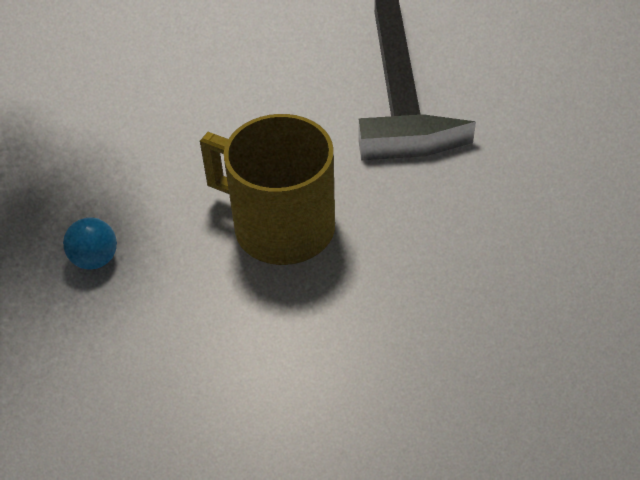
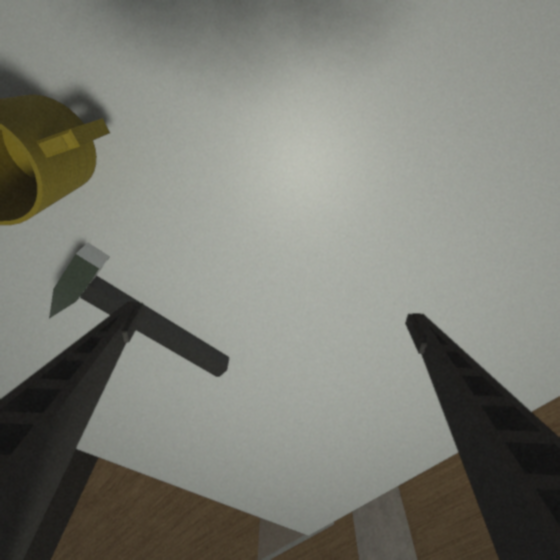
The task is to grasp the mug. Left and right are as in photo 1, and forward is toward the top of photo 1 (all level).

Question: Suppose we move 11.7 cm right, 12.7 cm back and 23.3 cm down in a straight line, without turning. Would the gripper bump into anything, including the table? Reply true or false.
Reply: true
